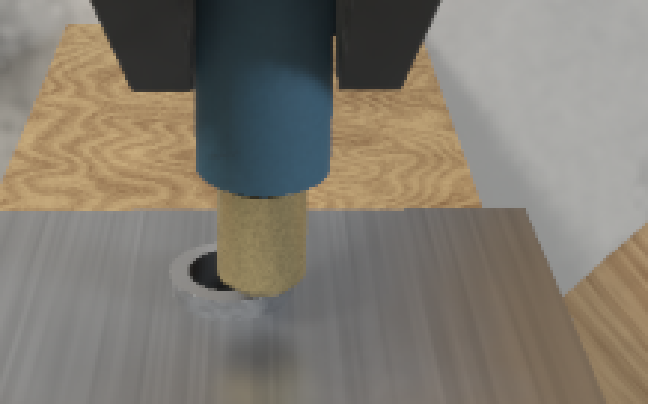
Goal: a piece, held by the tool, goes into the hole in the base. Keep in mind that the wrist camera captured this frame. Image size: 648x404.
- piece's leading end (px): [261, 281]
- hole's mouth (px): [232, 270]
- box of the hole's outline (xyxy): [188, 250, 275, 292]
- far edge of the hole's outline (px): [232, 249]
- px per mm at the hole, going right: 8.8
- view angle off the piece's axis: 60°
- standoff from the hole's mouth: 1.8 mm
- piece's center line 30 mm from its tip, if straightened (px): [260, 20]
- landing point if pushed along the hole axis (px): [261, 296]

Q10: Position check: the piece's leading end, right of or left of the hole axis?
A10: right

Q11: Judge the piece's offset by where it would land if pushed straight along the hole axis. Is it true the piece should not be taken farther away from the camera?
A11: No

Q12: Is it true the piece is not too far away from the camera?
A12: Yes
